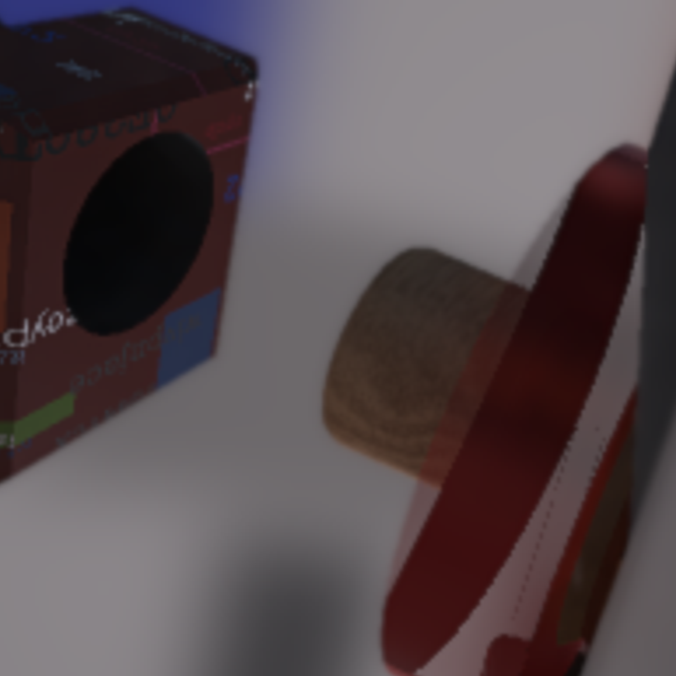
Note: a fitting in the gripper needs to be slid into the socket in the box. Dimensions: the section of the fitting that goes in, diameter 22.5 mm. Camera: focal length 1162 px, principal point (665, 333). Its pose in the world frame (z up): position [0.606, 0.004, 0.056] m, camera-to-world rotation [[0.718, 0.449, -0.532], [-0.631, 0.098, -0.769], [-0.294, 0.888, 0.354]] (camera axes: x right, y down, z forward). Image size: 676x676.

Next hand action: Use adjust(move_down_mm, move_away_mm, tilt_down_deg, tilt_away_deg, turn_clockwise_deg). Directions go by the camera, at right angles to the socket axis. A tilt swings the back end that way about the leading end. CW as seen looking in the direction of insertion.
adjust(-0.3, -0.3, 0, 0, 0)
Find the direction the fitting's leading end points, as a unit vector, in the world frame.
[-0.90, 0.44, -0.03]
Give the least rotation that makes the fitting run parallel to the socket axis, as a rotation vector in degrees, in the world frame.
[0, 0, 0]
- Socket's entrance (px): (144, 234)
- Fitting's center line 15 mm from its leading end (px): (508, 399)
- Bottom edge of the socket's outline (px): (94, 334)
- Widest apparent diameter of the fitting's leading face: 206 px
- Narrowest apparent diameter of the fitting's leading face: 72 px
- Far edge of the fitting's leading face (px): (410, 355)
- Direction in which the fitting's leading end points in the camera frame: [-0.91, -0.39, 0.13]
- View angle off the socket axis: 59°
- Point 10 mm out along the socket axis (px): (224, 270)
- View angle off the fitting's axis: 70°
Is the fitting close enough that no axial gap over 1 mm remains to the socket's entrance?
No
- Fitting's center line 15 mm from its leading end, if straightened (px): (508, 399)
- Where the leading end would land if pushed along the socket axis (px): (144, 237)
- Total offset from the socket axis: 0.4 mm
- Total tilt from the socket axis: 0°
